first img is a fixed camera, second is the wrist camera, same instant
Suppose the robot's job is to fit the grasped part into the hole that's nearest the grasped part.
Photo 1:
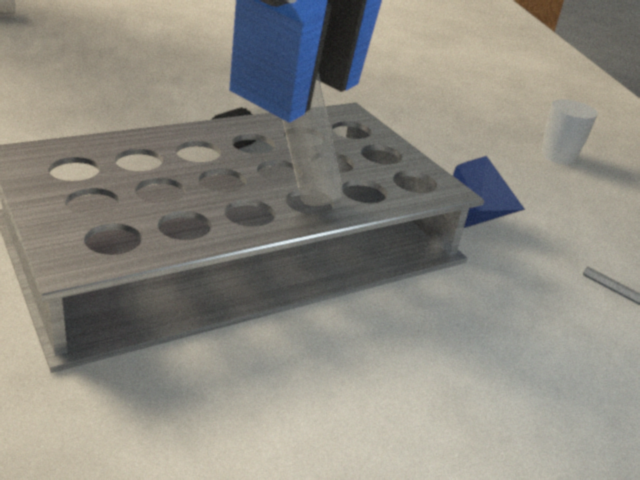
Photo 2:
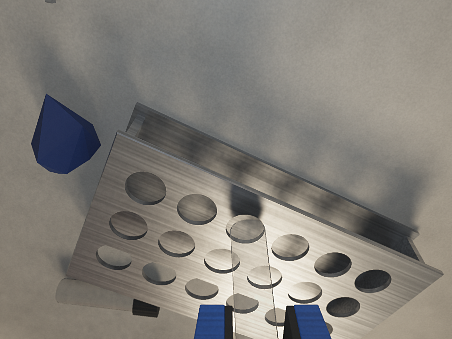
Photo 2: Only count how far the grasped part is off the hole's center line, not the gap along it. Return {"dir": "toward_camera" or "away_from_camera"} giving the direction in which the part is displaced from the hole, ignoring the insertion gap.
{"dir": "toward_camera"}

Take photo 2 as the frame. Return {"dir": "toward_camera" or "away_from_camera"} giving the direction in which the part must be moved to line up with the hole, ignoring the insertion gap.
{"dir": "away_from_camera"}

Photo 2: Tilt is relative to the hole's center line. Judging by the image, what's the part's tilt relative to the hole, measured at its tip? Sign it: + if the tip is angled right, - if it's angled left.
-4°

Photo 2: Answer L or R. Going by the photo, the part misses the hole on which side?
R

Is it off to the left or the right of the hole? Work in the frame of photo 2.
right

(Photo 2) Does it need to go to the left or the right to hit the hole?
left

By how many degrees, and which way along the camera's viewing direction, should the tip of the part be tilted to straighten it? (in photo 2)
19° away from the camera

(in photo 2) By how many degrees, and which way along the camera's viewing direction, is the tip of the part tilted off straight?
19° toward the camera
